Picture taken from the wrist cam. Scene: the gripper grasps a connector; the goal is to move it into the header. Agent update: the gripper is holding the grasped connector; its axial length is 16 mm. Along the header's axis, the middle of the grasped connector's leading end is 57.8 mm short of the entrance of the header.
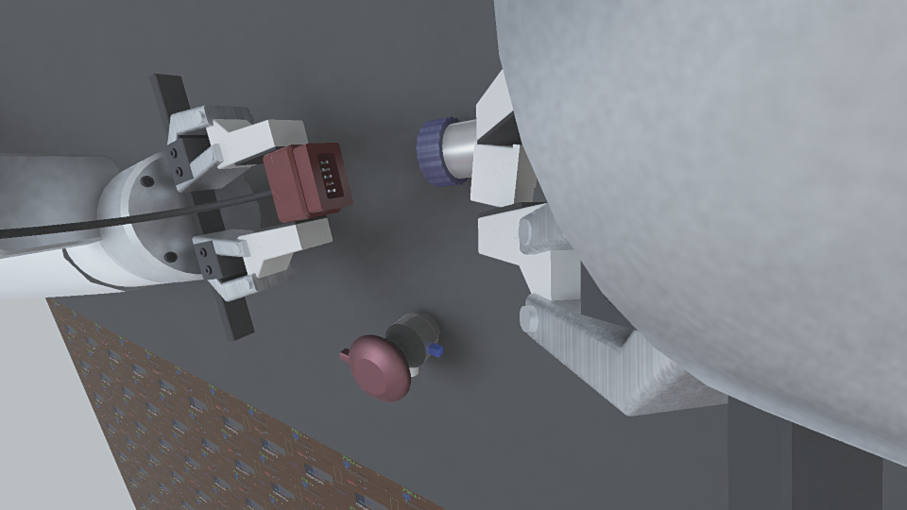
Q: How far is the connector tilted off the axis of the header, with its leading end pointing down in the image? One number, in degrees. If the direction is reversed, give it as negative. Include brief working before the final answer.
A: Leading end at (480, 172)
10 mm back along its center line: (508, 176)
If it were straight, that would be at (512, 164)
The difference has a component of 10.1 px down in the image
At about 3.81 px/mm, that's 10.1 / 3.81 = 2.7 mm
Its tail end leans asin(2.7 / 10) = 16° that way, so its leading end points up in the image
Final answer: -16
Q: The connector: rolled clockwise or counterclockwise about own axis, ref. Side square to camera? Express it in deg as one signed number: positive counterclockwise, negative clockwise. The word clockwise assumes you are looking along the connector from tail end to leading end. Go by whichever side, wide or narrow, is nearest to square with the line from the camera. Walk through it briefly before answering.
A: Across its leading end, its midline runs from (478, 199) to (483, 143)
Square to the camera, that would run from (476, 199) to (485, 143)
So it's rolled about 8° counterclockwise
Final answer: 8
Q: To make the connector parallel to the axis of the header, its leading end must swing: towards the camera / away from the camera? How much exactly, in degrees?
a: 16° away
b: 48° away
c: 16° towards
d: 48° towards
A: c
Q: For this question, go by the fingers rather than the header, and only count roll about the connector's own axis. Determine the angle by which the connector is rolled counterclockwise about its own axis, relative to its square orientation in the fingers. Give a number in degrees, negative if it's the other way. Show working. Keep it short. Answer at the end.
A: Across its leading end, its midline runs from (478, 199) to (483, 143)
Square in the fingers, that would run from (476, 199) to (485, 144)
So it's rolled about 8° counterclockwise
Final answer: 8
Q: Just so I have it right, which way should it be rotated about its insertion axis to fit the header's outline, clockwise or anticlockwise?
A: Anticlockwise
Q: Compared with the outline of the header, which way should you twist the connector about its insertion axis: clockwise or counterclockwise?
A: Twist it counterclockwise.
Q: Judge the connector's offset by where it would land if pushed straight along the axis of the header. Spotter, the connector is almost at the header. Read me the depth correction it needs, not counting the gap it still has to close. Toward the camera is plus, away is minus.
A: +1.2 mm
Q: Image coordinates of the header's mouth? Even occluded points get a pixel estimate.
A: (330, 175)
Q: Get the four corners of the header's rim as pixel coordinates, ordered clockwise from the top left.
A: (316, 153), (333, 152), (344, 196), (327, 199)
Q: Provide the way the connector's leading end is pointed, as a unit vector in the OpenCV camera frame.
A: [-0.69, -0.25, 0.68]
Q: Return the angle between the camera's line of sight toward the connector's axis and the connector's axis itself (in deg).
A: 48
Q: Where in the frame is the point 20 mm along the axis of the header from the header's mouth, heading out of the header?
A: (371, 163)
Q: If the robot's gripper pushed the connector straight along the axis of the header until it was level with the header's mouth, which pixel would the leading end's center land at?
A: (342, 203)
